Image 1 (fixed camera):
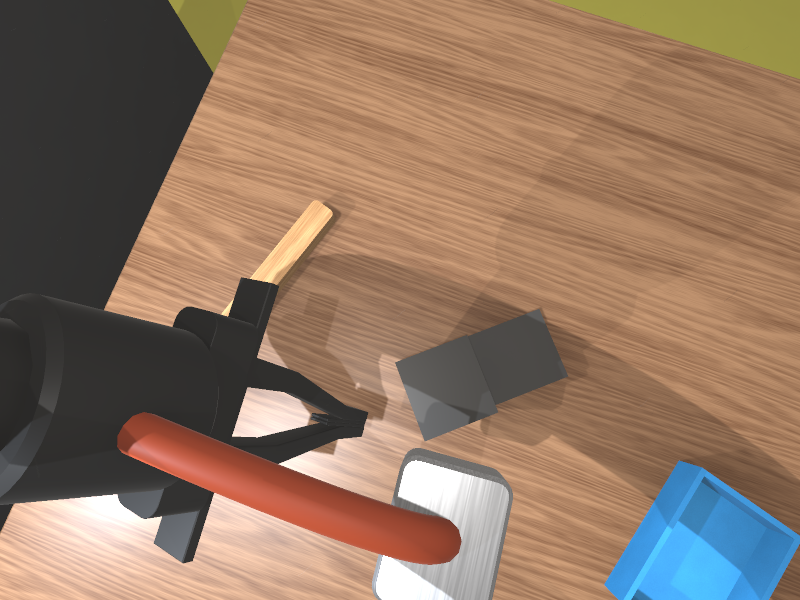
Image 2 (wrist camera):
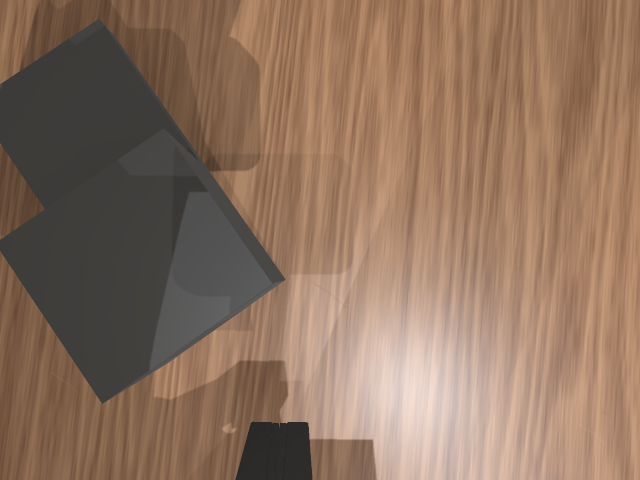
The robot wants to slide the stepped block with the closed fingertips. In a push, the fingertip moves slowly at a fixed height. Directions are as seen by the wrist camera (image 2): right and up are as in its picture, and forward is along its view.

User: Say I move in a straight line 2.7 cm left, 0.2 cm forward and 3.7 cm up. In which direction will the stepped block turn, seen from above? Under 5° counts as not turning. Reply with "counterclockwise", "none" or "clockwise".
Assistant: none
